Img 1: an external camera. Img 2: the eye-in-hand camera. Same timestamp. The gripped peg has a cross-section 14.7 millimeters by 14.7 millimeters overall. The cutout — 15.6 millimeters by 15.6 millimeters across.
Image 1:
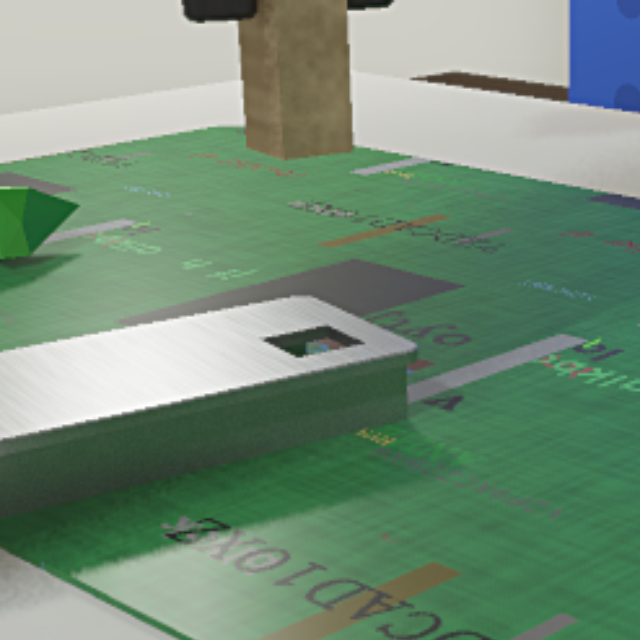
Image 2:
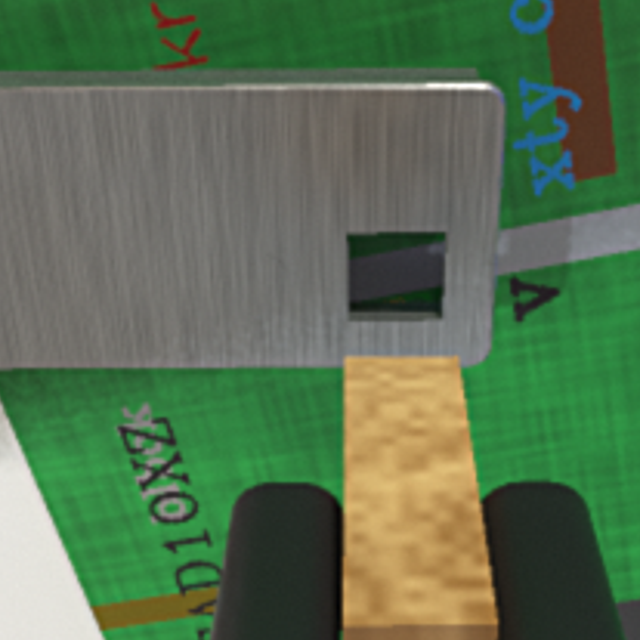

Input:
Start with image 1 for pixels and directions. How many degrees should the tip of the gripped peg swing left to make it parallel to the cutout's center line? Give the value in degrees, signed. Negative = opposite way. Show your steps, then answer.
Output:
Tip at [299, 149]
20 mm back along its center line: [293, 37]
If it were straight, that would be at [292, 37]
The difference has a component of 1.1 px right
At about 5.53 px/mm, that's 1.1 / 5.53 = 0.2 mm
Its rear end leans asin(0.2 / 20) = 1° that way, so its tip points left
Final answer: -1

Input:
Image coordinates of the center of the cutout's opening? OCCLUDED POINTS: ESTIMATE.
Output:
[312, 340]

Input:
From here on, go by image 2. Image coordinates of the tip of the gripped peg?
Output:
[400, 404]

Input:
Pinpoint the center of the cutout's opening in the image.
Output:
[396, 277]

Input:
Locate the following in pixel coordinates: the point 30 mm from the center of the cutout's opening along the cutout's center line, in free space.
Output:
[400, 374]

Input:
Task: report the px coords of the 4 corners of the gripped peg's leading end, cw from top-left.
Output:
[345, 357], [458, 356], [453, 449], [346, 450]

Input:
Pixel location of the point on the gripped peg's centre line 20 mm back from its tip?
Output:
[406, 493]

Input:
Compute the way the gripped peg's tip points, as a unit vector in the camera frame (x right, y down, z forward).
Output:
[0.00, -0.54, 0.84]

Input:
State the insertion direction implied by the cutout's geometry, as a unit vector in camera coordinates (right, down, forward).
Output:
[0.02, -0.54, 0.84]

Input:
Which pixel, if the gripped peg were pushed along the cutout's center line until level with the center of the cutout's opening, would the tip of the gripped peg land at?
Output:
[395, 279]

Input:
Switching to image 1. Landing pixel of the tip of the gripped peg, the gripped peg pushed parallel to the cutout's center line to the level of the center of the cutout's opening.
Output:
[313, 341]
